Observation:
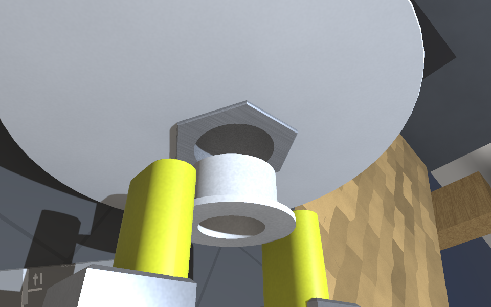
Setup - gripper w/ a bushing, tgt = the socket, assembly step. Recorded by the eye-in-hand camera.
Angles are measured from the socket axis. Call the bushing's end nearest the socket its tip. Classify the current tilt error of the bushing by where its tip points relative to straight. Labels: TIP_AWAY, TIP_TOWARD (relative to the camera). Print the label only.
TIP_TOWARD
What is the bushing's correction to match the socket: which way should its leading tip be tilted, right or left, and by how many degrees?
Left, 4 degrees
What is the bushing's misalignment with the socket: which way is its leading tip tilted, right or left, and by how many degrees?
Right, 4 degrees
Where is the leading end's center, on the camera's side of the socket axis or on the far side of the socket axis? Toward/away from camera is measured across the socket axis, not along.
Camera's side
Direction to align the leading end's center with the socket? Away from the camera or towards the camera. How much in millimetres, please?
2.6 mm away
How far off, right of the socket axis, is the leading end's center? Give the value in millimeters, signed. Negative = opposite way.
-1.5
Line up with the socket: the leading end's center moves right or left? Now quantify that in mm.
1.5 mm right
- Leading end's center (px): (232, 176)
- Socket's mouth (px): (234, 151)
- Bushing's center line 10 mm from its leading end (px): (231, 204)
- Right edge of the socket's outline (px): (274, 148)
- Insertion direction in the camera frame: [-0.09, -0.79, 0.61]
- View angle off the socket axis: 52°
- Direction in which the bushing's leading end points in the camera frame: [-0.01, -0.84, 0.54]
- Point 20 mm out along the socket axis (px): (238, 198)
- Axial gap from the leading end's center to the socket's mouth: 12.9 mm
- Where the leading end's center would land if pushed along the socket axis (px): (229, 147)
